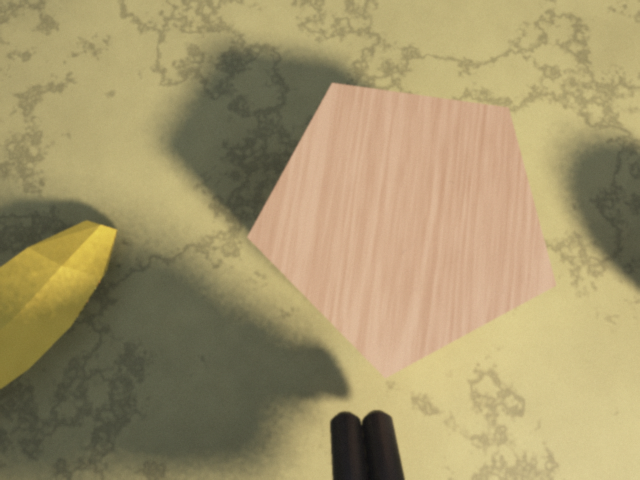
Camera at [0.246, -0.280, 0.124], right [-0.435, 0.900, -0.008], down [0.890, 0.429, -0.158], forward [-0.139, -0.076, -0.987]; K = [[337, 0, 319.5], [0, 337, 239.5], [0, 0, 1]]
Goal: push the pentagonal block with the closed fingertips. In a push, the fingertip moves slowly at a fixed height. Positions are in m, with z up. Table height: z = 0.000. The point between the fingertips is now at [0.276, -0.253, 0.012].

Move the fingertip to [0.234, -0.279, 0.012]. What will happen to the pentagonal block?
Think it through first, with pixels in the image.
The push goes from [360, 419] to [340, 263].
In the image, it goes mostly up.
The center of mass is at [389, 227]. Projected to the push's height, it's at [384, 232].
The push's line passes left of the center of mass.
Pushing up, left of the center of mass, turns it clockwise.
Answer: It slides, and turns clockwise by about 15° (seen from above).
